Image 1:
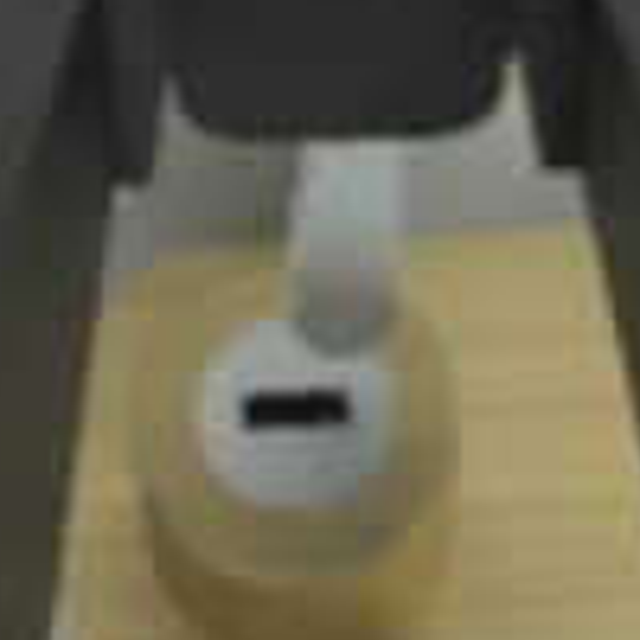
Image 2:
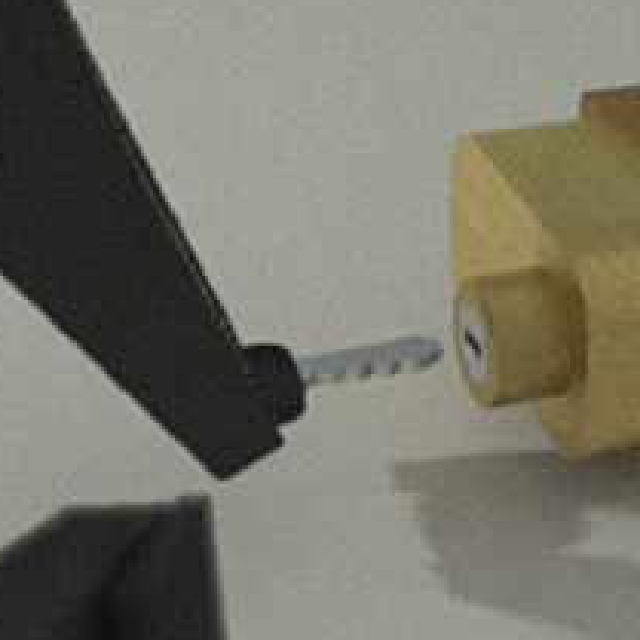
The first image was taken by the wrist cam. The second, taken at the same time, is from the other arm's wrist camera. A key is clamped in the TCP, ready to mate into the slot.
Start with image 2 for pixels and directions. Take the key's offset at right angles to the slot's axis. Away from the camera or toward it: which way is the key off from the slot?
away

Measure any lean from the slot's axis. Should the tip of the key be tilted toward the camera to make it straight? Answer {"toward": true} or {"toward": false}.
{"toward": false}

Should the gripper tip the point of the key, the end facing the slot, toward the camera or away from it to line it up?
Away from it
